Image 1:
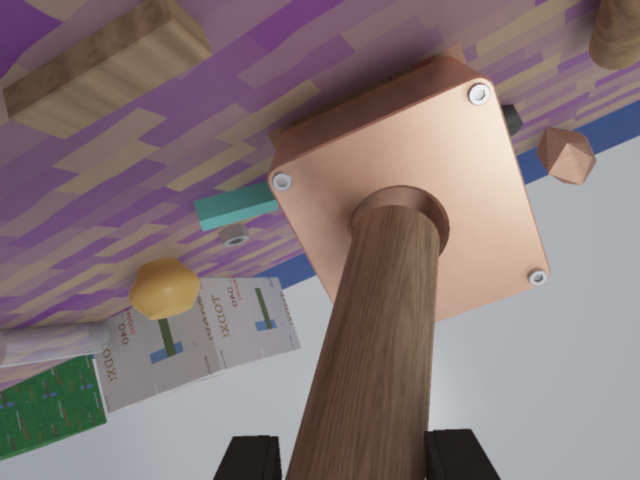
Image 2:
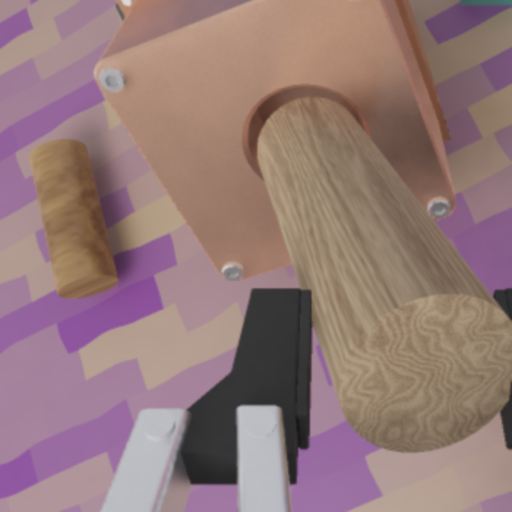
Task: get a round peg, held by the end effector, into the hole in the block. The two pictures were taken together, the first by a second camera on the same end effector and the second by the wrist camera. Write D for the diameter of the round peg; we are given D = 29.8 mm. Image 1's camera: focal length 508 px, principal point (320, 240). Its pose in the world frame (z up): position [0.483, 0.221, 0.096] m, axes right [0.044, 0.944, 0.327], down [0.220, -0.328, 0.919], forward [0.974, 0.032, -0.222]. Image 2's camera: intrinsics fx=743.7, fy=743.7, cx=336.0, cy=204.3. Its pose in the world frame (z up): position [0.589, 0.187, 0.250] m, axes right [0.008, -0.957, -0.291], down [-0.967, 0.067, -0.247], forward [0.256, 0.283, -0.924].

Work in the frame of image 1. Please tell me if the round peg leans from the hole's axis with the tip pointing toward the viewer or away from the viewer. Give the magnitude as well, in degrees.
8° toward
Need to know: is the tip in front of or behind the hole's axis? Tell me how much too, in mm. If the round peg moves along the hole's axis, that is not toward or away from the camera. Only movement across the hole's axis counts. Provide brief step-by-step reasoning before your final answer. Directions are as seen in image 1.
Image 1: tip at (395, 240), hole at (398, 233)
Image 2: tip at (310, 148), hole at (306, 142)
Let g be the gap along the axis, d the offset away from image 1's camera, and s the offset to the right in image 1
s ≈ -1.4 mm
In image 1 it looks 2.2 mm out along the axis: 0.45 g + 0.89 d + 0.01 s = 2.2
In image 2 it looks 1.7 mm out along the axis: 0.52 g - 0.81 d + 0.27 s = 1.7
Solving: g = 4.4 mm, d = 0.3 mm
So: 0.3 mm behind
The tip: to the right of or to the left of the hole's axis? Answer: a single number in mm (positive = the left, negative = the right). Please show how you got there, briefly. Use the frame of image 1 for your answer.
Tip at (395, 240), hole at (398, 233)
Gap along the axis ≈ 4.4 mm
Pushed straight in, it lands at (394, 235)
Its miss has a component of 4.0 px to the left
Scale that way ≈ 2.84 px/mm
Offset = 4.0 / 2.84 = 1.4 mm
So: +1.4
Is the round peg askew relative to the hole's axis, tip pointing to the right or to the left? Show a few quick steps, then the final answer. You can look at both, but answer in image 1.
Tip at (395, 240)
50 mm back along its center line: (377, 351)
If it were straight, that would be at (418, 326)
The difference has a component of 47.3 px to the left
At about 3.76 px/mm, that's 47.3 / 3.76 = 12.6 mm
Its back end leans asin(12.6 / 50) = 15° that way, so its tip points to the right
So: right
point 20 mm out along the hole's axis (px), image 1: (405, 260)
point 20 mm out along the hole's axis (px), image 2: (303, 182)
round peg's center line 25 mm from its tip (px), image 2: (328, 183)
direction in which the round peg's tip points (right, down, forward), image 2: [-0.21, -0.41, 0.89]
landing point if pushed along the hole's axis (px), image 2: (310, 140)
